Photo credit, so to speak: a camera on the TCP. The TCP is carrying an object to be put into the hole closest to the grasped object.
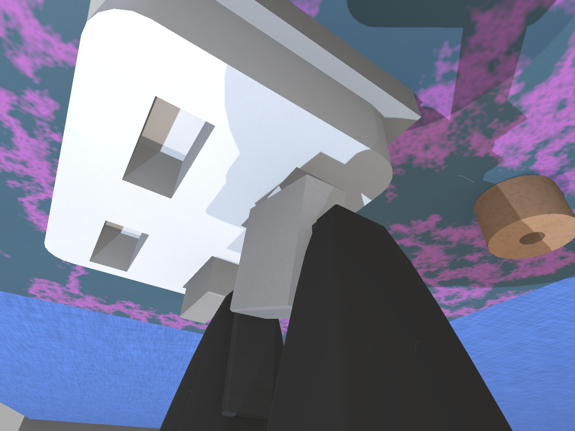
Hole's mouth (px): (286, 208)
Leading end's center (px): (293, 199)
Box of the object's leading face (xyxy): [253, 173, 343, 218]
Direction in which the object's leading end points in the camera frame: [0.15, -0.92, 0.37]
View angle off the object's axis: 66 degrees
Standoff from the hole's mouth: 6 mm
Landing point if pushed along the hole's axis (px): (294, 181)

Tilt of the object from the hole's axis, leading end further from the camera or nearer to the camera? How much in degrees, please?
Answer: Nearer, 16 degrees

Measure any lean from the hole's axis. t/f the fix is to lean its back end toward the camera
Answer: true

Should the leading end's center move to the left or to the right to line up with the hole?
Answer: Left

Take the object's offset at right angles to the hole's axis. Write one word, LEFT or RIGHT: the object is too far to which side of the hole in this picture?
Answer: RIGHT

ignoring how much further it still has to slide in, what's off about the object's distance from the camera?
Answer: it's too close
